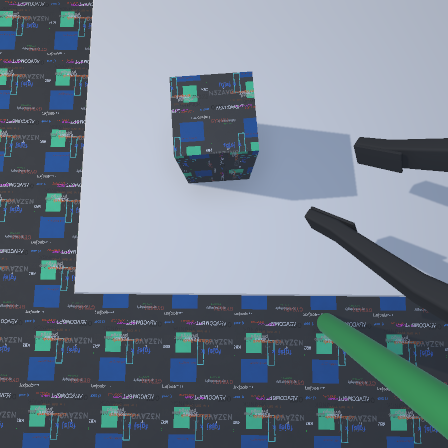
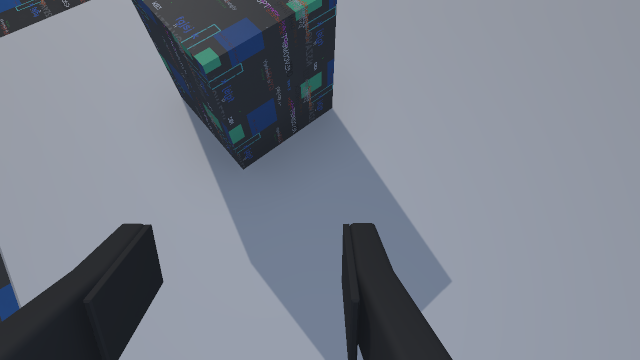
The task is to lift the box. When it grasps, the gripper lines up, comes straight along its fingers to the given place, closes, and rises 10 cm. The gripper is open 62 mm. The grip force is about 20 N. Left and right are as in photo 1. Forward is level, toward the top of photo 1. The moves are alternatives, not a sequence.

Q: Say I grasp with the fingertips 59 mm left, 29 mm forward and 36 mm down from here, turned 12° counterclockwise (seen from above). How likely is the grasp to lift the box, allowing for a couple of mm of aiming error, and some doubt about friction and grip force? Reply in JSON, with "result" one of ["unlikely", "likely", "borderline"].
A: {"result": "unlikely"}

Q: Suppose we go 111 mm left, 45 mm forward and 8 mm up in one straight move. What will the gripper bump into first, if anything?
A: The box

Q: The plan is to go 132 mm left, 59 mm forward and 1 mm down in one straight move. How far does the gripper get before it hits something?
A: About 91 mm

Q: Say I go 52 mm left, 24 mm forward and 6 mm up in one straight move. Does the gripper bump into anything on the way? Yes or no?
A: No
